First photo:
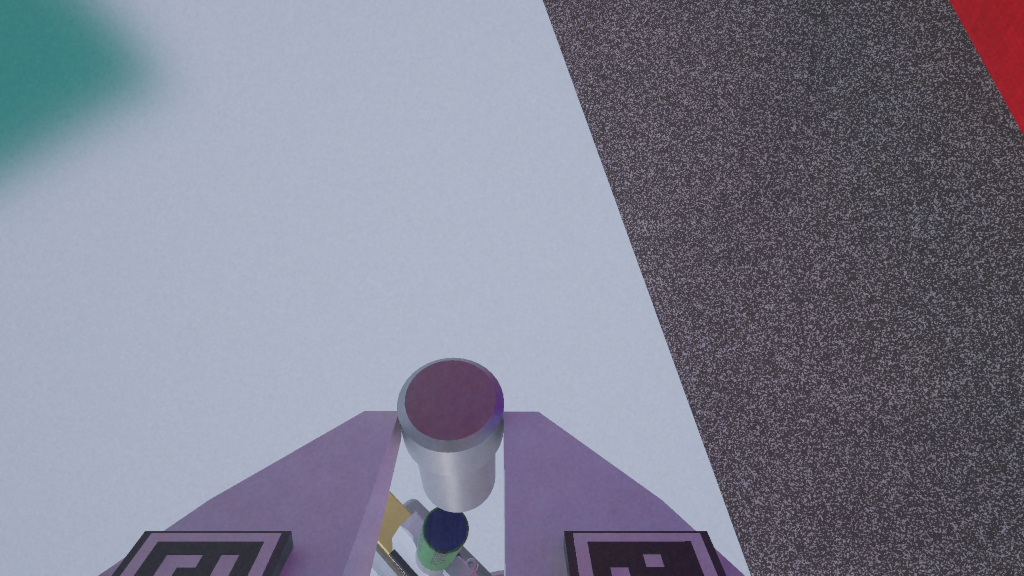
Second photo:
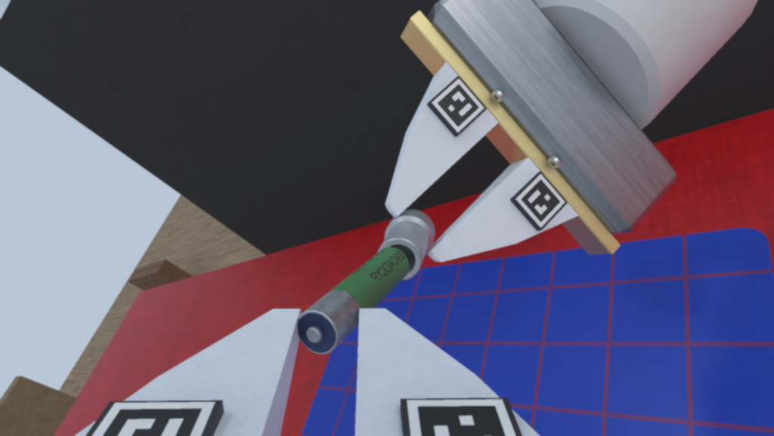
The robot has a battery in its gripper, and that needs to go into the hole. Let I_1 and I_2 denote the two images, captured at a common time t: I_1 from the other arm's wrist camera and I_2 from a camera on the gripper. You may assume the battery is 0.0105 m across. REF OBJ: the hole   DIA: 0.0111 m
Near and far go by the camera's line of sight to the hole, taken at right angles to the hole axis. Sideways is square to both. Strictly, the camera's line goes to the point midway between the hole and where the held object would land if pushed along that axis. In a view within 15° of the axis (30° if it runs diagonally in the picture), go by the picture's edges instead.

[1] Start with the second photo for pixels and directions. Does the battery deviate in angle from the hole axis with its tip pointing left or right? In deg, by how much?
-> Right, 11.4 degrees
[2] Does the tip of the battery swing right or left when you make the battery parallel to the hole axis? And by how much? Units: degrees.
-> Left, 11.4 degrees
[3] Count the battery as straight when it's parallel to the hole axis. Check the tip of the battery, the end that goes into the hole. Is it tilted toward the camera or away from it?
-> Toward the camera
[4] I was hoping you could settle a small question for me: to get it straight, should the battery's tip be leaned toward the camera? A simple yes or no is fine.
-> No
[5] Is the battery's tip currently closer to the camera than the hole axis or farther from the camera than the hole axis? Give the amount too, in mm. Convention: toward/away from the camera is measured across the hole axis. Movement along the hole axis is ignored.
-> Closer, 6 mm
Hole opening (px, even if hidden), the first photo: (458, 476)
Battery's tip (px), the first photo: (445, 528)
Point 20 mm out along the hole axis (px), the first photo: (462, 511)
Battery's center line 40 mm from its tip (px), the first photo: (434, 553)
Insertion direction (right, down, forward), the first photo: [0.02, -0.63, -0.78]
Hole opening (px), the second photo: (399, 259)
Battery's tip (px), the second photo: (393, 263)
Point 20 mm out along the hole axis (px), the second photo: (388, 284)
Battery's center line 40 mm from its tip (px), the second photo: (325, 324)
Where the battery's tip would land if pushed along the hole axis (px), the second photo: (402, 243)
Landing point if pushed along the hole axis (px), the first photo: (440, 498)
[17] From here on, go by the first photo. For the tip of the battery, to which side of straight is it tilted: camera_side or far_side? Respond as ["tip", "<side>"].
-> ["tip", "camera_side"]
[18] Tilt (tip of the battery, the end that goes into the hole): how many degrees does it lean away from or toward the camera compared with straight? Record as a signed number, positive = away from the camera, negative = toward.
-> -10.7°
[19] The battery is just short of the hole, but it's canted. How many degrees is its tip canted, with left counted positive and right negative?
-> -6.4°
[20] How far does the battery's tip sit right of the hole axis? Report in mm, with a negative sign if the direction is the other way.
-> -4
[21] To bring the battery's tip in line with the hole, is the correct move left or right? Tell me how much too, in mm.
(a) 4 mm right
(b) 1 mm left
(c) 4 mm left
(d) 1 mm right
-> a
